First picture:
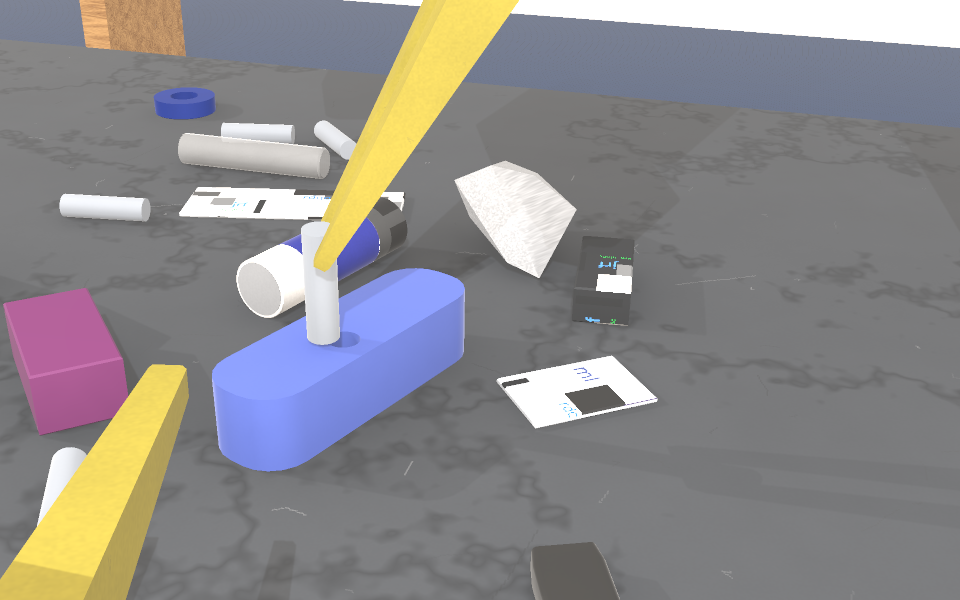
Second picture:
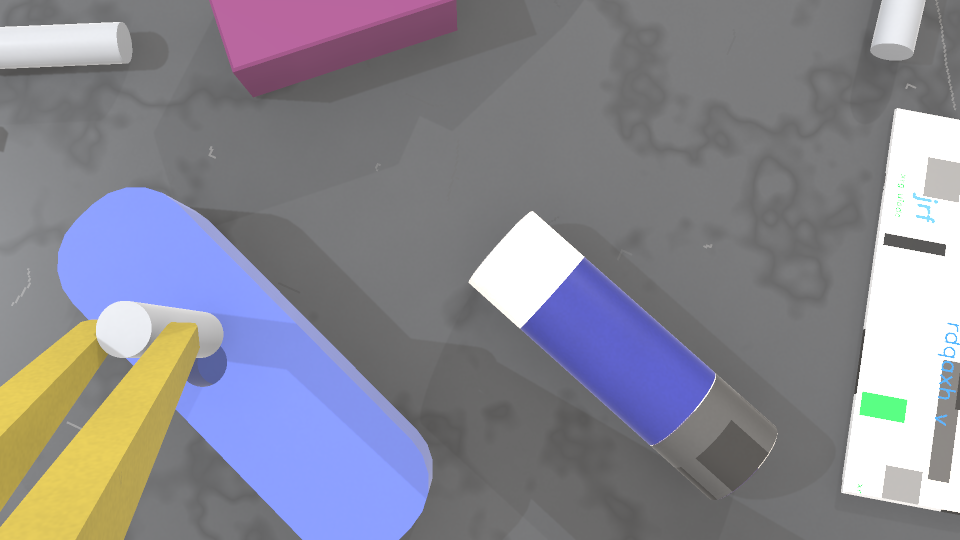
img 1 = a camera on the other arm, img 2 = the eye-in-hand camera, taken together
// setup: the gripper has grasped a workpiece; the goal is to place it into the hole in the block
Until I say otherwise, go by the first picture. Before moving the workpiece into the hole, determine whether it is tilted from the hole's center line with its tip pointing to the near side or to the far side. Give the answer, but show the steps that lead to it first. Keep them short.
If it were straight, the workpiece would be seen about 62° from end-on
It's seen about 58° from end-on
Its rear end leans 62 - 58 = 4° to the near side, so its tip points to the far side
Answer: far side
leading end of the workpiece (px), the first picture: (323, 336)
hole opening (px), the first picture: (343, 339)
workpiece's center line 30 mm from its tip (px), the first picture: (319, 241)
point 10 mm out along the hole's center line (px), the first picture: (342, 308)
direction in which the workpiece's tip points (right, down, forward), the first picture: [-0.03, 0.86, 0.50]
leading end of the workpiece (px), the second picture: (200, 334)
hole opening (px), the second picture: (203, 363)
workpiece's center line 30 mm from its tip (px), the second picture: (134, 329)
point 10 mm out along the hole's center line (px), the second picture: (187, 363)
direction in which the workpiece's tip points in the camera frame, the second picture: [0.05, 0.10, 0.99]
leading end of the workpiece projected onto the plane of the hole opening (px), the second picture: (203, 335)
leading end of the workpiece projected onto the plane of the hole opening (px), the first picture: (323, 341)
